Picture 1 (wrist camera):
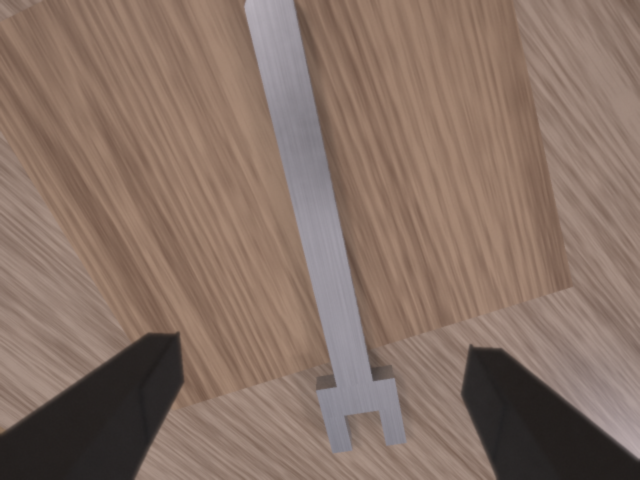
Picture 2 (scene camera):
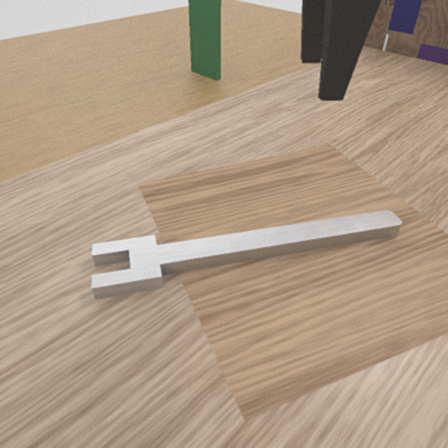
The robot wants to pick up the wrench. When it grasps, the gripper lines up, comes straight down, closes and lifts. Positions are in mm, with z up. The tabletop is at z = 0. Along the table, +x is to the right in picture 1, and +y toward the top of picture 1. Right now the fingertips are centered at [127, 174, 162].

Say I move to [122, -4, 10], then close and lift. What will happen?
It swings in the fingers, since they grip too far from its center of mass.
